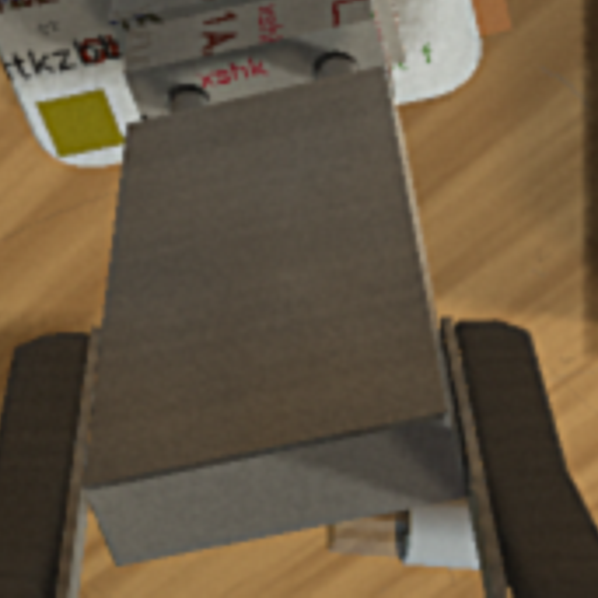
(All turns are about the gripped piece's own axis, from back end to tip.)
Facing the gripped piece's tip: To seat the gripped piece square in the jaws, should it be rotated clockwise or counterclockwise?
counterclockwise
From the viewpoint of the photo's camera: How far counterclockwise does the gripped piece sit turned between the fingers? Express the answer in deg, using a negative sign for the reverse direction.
13
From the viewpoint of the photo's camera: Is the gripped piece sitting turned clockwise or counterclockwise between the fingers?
counterclockwise
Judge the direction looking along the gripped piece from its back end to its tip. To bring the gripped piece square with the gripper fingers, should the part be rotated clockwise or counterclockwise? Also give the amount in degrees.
clockwise, 13°
